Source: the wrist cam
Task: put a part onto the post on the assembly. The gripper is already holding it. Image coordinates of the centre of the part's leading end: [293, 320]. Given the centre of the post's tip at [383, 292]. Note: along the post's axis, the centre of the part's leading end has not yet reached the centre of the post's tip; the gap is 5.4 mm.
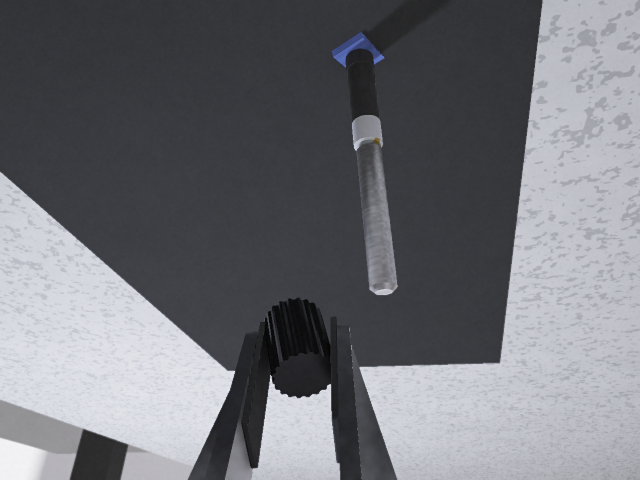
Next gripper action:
Swing the part's back end 9° left and 31° farther from the camera, pivoting on its leading end. Move the part 25 mm right and 3 mm closer to the camera. Then guide it straight on.
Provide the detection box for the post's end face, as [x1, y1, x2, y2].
[374, 289, 392, 295]
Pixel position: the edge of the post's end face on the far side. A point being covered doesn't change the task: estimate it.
[383, 295]
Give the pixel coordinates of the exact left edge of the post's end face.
[374, 292]
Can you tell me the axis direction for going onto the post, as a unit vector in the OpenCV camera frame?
[-0.05, -0.91, 0.42]
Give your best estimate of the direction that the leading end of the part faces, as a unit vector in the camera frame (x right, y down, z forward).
[-0.18, -0.55, 0.82]
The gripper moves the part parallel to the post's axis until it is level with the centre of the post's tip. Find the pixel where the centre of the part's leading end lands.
[292, 301]
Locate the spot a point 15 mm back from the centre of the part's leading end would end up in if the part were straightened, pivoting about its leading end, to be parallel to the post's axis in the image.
[294, 376]
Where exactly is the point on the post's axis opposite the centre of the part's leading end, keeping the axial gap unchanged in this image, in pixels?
[385, 311]
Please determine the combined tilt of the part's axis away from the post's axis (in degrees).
32
